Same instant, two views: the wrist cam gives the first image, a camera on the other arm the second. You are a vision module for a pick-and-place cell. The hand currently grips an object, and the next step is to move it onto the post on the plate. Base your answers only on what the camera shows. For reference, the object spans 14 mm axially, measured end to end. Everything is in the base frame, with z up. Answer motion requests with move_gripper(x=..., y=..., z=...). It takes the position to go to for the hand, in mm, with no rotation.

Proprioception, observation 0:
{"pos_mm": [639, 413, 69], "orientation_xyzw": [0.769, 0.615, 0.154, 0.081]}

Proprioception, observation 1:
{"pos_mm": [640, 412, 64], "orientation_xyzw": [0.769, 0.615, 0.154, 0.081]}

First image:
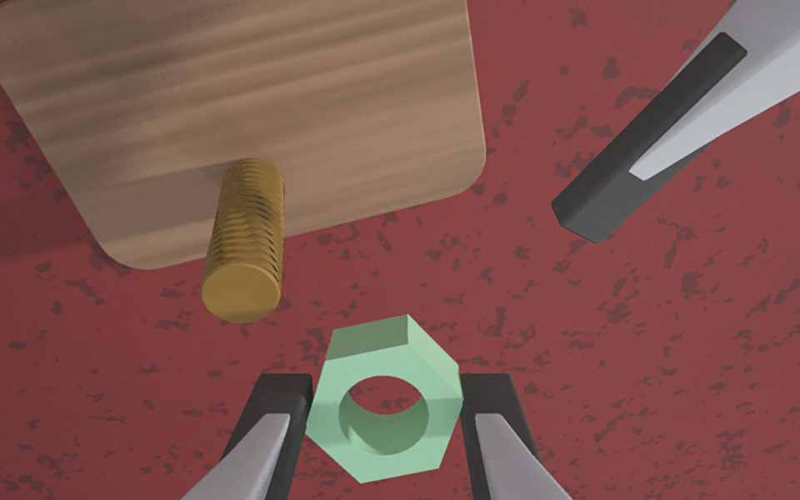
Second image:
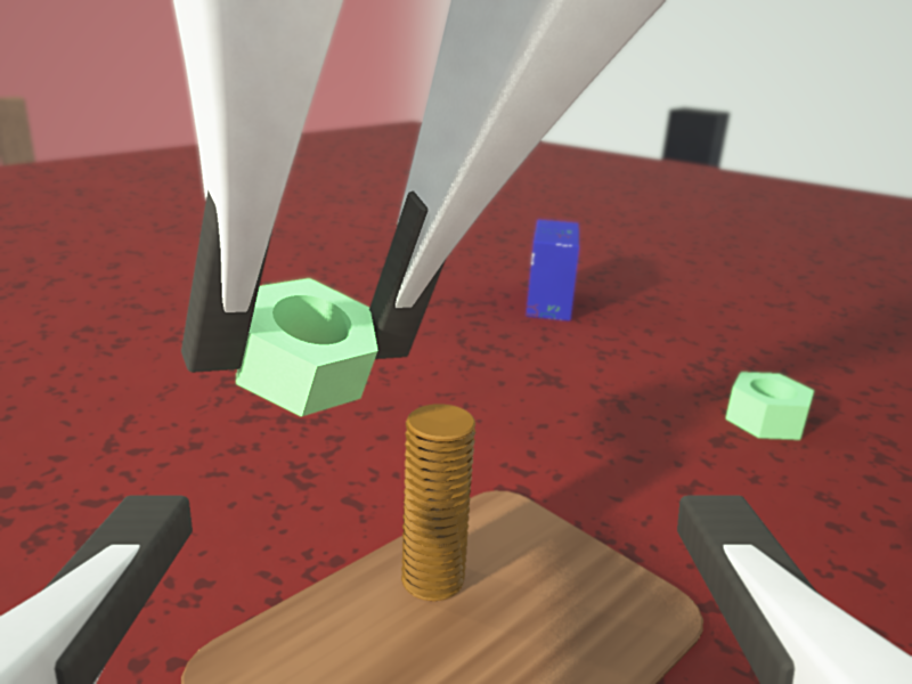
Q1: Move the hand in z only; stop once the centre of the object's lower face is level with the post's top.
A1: move_gripper(x=640, y=412, z=52)
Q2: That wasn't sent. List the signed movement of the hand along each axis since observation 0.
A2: [1, -1, -5]
